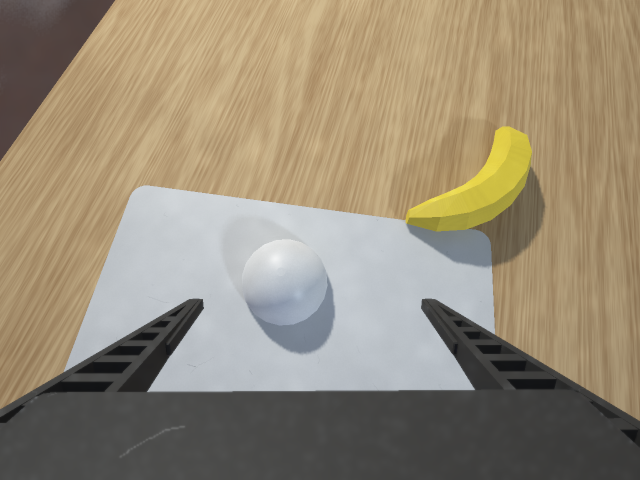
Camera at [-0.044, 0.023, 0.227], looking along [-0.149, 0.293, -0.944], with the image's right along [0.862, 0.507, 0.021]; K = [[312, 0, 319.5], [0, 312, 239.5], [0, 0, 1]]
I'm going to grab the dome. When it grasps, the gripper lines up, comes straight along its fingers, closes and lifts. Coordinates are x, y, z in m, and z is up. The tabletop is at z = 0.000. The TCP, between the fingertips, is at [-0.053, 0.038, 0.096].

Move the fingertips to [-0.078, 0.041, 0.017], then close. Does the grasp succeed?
No

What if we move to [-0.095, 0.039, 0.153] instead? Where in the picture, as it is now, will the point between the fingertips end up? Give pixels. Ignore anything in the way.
[176, 189]
